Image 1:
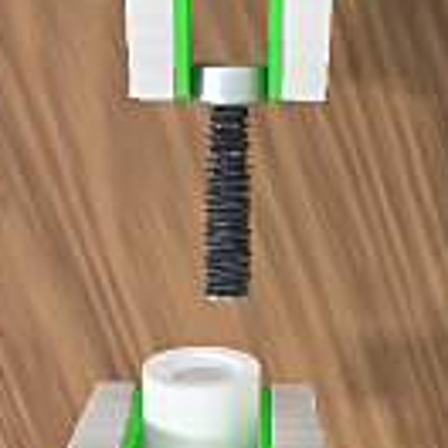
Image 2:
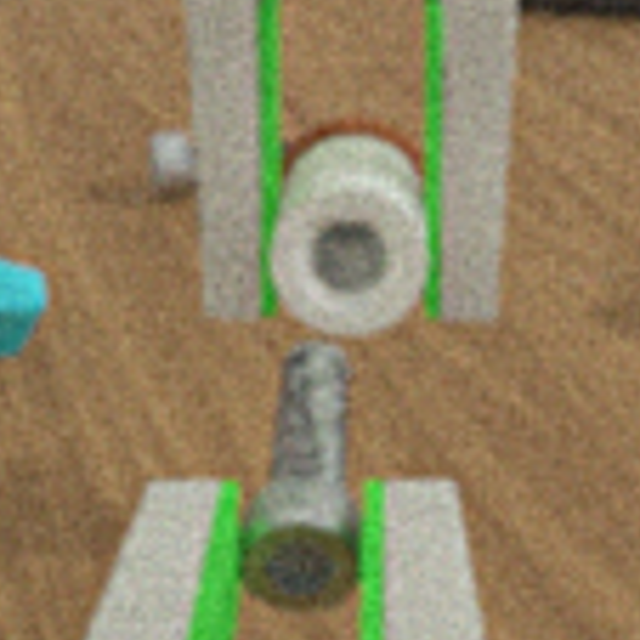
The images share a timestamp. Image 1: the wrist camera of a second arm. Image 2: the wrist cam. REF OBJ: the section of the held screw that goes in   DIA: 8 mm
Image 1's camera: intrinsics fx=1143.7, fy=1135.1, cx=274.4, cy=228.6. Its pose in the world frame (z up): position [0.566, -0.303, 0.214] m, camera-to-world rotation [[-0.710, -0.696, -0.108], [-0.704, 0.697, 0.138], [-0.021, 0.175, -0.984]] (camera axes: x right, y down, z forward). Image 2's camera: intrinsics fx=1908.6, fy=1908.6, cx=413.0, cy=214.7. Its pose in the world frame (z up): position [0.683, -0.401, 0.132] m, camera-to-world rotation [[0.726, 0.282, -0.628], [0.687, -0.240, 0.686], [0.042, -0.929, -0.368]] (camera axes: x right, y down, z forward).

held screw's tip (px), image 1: (227, 296)
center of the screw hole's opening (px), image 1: (201, 367)
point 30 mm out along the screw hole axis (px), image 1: (200, 176)
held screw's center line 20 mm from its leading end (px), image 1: (228, 172)
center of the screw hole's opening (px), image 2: (349, 262)
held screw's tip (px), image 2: (315, 369)
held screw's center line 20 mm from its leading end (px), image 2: (308, 467)
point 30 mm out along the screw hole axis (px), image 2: (343, 356)
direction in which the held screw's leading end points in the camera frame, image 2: [-0.01, -0.44, 0.90]
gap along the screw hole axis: 8 mm
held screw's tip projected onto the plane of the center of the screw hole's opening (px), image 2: (318, 343)
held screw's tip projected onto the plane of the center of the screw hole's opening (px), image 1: (227, 344)

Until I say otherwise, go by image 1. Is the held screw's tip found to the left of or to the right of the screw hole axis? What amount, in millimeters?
right, 4 mm

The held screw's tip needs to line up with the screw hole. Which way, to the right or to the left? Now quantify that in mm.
left, 4 mm

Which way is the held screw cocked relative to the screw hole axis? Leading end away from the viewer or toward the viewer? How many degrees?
toward, 9°

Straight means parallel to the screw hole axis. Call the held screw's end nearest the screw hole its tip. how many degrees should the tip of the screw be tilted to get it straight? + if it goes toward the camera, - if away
-9°

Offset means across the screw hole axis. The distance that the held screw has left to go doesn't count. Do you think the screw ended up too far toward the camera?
No

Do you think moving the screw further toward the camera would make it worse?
No

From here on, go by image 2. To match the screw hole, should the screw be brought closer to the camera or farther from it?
Closer

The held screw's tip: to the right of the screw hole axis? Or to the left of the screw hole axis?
left

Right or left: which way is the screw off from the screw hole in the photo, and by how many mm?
Left, 3 mm
